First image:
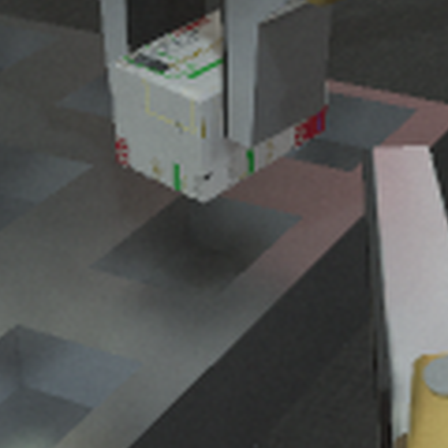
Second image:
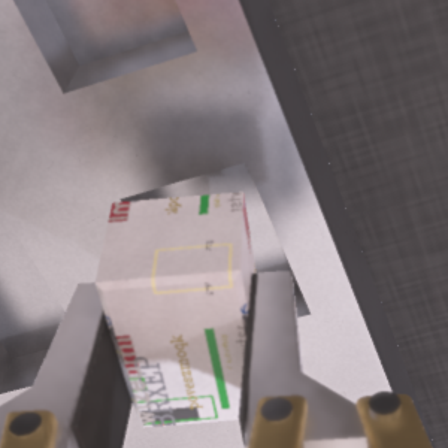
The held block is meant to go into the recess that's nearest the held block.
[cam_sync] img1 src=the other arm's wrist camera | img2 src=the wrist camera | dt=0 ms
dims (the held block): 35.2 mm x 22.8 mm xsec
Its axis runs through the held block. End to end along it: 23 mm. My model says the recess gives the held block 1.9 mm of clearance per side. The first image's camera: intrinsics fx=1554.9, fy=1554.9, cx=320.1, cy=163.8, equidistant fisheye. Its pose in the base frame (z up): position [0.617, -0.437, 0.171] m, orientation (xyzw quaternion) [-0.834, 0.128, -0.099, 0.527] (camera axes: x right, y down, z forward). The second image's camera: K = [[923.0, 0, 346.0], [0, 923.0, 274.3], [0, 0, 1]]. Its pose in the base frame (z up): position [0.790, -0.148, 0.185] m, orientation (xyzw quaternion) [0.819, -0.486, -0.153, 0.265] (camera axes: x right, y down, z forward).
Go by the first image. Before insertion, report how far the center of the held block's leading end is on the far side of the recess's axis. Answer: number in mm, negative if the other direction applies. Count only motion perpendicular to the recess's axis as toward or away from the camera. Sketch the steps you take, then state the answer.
The first image: leading end at (223, 149), recess at (198, 241)
The second image: leading end at (194, 270), recess at (219, 259)
Let g be the gap along the axis, d the offset away from the first image's camera, and s the offset to the right in the first image
s ≈ 4.8 mm
In the first image it looks 17.9 mm out along the axis: 0.88 g + 0.47 d = 17.9
In the second image it looks -4.2 mm across the axis (right is positive): -0.86 d + 0.51 s = -4.2
Solving: g = 16.2 mm, d = 7.7 mm
Final answer: 7.7
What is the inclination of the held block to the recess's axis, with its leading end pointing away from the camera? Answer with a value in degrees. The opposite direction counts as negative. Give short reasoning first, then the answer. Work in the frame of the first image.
If it were straight, the held block would be seen about 65° from end-on
It's seen about 59° from end-on
Its back end leans 65 - 59 = 6° towards the camera, so its leading end points away from the camera
Final answer: 6
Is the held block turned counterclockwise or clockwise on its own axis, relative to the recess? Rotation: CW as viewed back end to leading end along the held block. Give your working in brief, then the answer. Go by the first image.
Across its leading end, its midline runs from (184, 132) to (263, 167)
Matched to the recess, that would run from (176, 137) to (270, 161)
So it's rolled about 14° clockwise
Final answer: Clockwise
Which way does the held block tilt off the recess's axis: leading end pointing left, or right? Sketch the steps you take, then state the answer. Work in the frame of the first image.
Leading end at (223, 149)
20 mm back along its center line: (220, 58)
If it were straight, that would be at (223, 53)
The difference has a component of 2.9 px left
At about 5.28 px/mm, that's 2.9 / 5.28 = 0.5 mm
Its back end leans asin(0.5 / 20) = 1° that way, so its leading end points right
Final answer: Right
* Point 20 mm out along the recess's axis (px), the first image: (198, 148)
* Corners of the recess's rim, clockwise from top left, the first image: (87, 268), (188, 188), (303, 216), (210, 302)
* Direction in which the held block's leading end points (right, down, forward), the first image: [-0.01, 0.85, 0.52]
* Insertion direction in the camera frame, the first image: [-0.03, 0.90, 0.43]
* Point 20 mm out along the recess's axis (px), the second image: (208, 319)
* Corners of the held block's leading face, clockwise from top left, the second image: (119, 203), (238, 193), (260, 329), (156, 337)
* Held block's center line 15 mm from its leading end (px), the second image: (189, 326)
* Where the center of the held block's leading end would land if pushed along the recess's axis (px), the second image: (205, 223)
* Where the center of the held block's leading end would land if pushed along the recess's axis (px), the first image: (222, 223)
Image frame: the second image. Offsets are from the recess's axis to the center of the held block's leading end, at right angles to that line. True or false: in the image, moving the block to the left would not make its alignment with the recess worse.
False
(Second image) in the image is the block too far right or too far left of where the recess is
too far left
